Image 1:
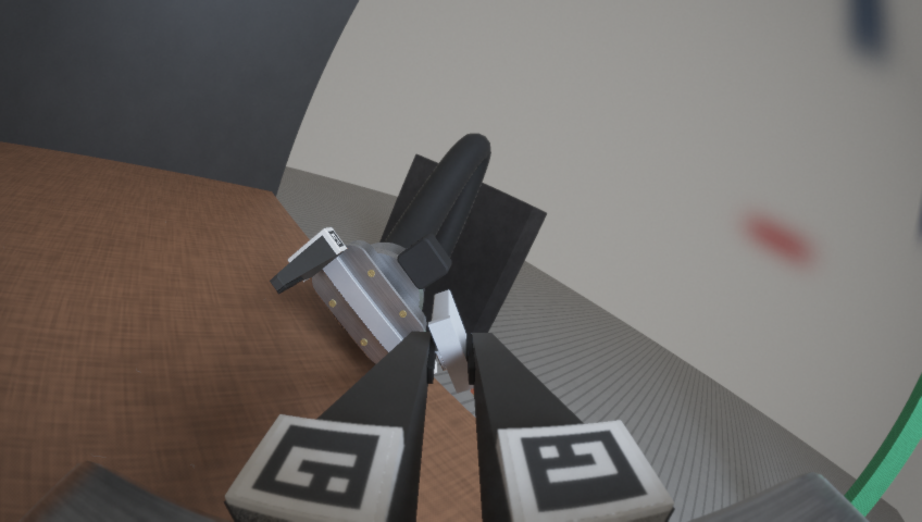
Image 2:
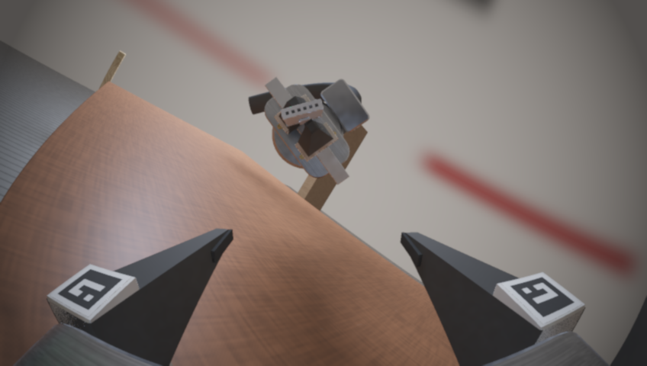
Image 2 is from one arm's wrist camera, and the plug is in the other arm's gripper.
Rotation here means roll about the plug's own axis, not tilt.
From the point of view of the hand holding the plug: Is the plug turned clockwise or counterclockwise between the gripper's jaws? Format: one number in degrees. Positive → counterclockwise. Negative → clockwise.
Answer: 20.5

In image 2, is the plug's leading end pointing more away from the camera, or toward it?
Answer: toward

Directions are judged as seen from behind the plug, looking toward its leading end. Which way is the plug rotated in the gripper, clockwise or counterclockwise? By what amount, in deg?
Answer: 20.5 degrees counterclockwise

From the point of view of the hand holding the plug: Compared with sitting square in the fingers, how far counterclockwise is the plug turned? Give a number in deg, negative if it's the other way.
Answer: 20.5
